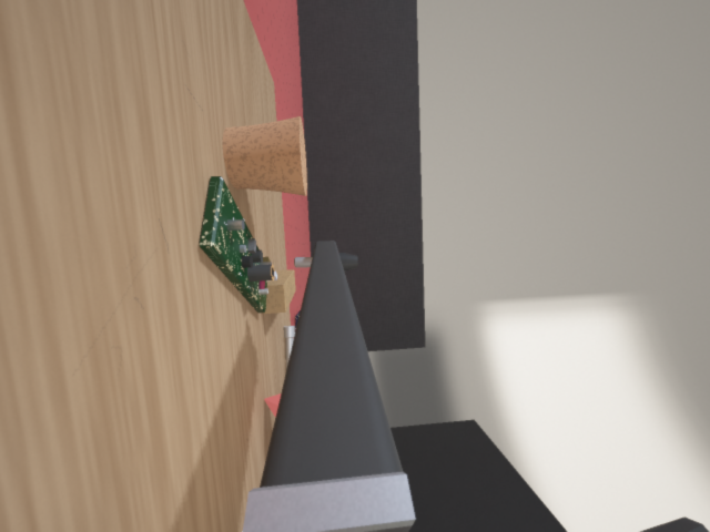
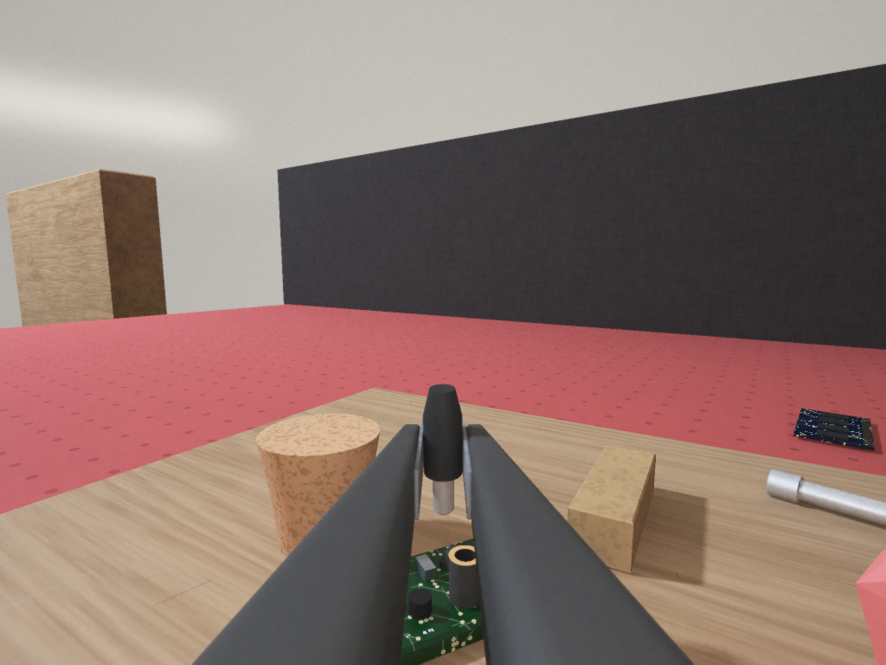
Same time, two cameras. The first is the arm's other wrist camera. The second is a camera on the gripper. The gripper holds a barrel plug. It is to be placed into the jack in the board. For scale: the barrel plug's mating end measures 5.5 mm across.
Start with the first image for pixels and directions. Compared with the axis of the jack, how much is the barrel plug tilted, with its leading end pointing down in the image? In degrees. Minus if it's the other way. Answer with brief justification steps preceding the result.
Leading end at (294, 262)
30 mm back along its center line: (351, 261)
If it were straight, that would be at (351, 259)
The difference has a component of 2.3 px down in the image
At about 1.88 px/mm, that's 2.3 / 1.88 = 1.2 mm
Its back end leans asin(1.2 / 30) = 2° that way, so its leading end points up in the image
Answer: -2
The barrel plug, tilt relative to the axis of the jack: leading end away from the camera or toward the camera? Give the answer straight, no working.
away
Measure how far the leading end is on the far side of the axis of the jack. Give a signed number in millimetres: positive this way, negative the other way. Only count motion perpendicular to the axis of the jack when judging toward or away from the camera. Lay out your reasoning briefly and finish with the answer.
The first image: leading end at (294, 262), jack at (272, 272)
The second image: leading end at (443, 510), jack at (465, 555)
Let g be the gap along the axis, d the offset away from the first image's camera, and s the offset downward in the first image
s ≈ -4.8 mm
In the first image it looks 11.2 mm out along the axis: 0.98 g + 0.19 d = 11.2
In the second image it looks -5.6 mm across the axis (right is positive): 0.58 d + 0.81 s = -5.6
Solving: g = 12.0 mm, d = -3.0 mm
Answer: -3.0
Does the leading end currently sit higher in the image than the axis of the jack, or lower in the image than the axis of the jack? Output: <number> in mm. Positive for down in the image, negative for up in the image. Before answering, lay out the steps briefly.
Leading end at (294, 262), jack at (272, 272)
Gap along the axis ≈ 12.0 mm
Pushed straight in, it lands at (271, 263)
Its miss has a component of 9.1 px up in the image
Scale that way ≈ 1.89 px/mm
Offset = 9.1 / 1.89 = 4.8 mm
Answer: -4.8
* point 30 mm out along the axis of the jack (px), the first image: (329, 269)
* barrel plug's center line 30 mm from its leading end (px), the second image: (442, 400)
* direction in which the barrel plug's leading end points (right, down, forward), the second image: [0.01, 0.97, 0.22]
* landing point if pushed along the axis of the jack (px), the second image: (443, 553)
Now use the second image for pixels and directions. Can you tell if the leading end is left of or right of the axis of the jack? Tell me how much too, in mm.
left, 5.6 mm
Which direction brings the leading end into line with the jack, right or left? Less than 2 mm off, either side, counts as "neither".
right
